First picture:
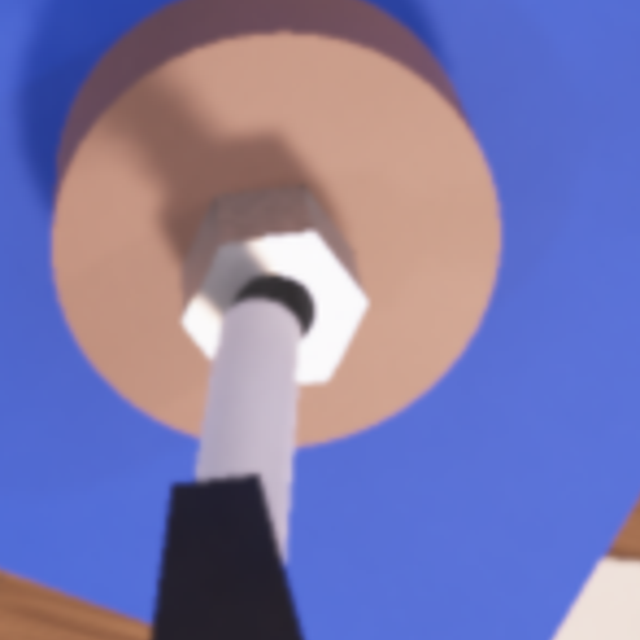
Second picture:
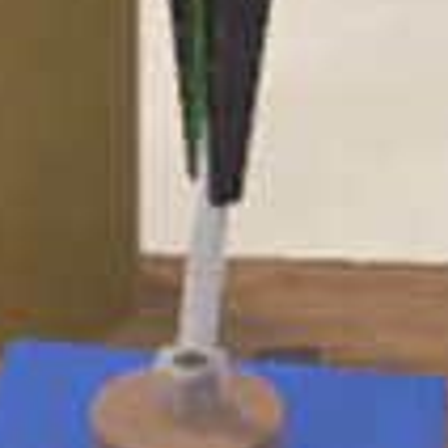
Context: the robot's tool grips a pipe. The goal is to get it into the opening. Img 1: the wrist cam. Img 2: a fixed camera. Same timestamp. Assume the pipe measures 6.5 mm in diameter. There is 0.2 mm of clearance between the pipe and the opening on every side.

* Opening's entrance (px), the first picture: (275, 312)
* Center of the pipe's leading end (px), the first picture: (258, 337)
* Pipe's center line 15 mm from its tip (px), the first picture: (247, 442)
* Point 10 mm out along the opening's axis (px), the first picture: (284, 370)
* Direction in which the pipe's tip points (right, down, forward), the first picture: [0.11, -0.47, 0.88]
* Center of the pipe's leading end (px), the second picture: (197, 339)
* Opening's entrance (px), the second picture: (190, 359)
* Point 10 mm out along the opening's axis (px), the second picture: (190, 313)
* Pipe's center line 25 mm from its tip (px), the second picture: (211, 216)
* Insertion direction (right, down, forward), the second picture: [-0.03, 0.93, 0.36]
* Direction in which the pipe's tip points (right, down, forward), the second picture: [-0.12, 0.96, 0.27]
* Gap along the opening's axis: 3.9 mm
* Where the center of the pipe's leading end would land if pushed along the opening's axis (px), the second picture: (197, 358)
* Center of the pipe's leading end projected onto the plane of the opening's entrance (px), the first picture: (255, 315)
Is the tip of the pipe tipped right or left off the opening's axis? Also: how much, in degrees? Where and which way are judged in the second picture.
Left, 6°
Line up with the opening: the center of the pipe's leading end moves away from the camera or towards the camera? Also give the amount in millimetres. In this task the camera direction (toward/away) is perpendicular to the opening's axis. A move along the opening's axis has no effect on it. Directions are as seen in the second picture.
Towards, 0.6 mm
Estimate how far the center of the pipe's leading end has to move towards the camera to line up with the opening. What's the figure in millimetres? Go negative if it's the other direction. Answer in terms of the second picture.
0.6
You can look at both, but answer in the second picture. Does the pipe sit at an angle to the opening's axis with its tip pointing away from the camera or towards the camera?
Towards
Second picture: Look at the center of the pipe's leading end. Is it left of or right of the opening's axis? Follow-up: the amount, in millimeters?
Right, 1.4 mm
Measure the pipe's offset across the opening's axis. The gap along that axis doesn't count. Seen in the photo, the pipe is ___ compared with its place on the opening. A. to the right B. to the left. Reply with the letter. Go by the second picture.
A
